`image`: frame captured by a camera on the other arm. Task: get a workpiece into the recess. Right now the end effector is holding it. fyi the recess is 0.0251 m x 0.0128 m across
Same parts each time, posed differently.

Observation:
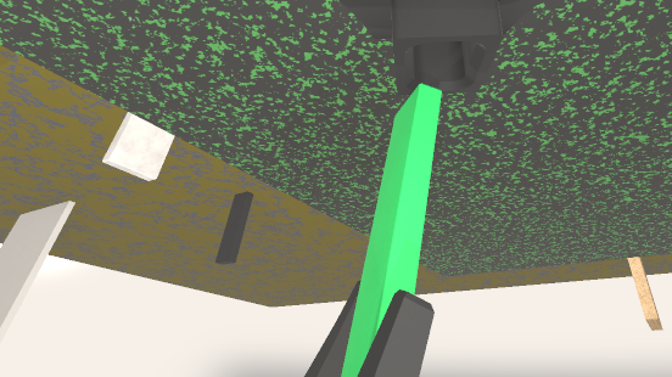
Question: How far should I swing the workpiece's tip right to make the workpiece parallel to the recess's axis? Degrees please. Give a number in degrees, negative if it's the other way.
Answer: -10

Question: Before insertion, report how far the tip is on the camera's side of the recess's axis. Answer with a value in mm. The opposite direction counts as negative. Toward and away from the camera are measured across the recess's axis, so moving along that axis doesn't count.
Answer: -14.5

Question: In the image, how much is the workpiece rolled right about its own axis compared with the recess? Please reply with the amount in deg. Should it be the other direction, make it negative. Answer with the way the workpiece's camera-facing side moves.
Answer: 21

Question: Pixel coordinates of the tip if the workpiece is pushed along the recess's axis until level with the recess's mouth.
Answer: [417, 92]

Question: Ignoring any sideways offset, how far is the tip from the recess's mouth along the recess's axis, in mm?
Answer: 2.5 mm

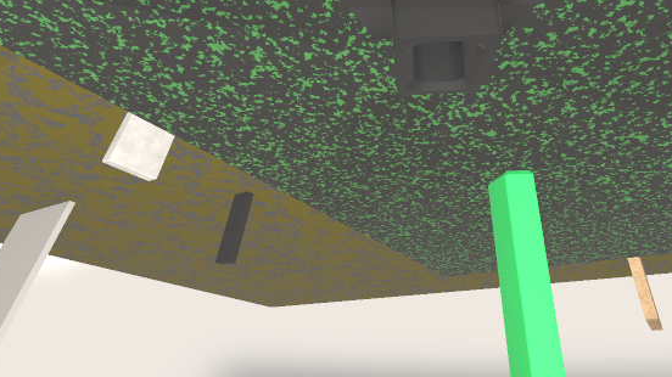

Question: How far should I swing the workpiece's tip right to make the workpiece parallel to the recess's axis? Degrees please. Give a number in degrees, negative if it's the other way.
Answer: 1

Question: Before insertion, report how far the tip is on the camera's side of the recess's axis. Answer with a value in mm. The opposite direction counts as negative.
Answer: -9.1

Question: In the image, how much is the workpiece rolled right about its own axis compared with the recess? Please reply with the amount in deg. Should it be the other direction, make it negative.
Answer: 1

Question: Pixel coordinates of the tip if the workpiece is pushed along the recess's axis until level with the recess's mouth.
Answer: [496, 78]

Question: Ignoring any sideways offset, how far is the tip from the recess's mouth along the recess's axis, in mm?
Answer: 22.8 mm

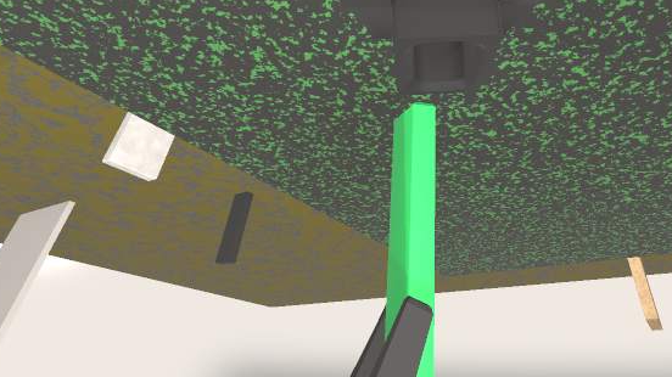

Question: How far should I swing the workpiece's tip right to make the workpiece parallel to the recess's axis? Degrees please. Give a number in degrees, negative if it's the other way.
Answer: -4

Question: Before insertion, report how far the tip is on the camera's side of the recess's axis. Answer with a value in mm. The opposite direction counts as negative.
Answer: -19.0

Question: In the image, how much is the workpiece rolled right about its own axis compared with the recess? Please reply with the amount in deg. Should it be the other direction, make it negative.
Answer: 18

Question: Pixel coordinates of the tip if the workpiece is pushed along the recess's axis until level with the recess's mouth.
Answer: [412, 98]

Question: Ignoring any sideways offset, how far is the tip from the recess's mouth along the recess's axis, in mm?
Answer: 3.7 mm
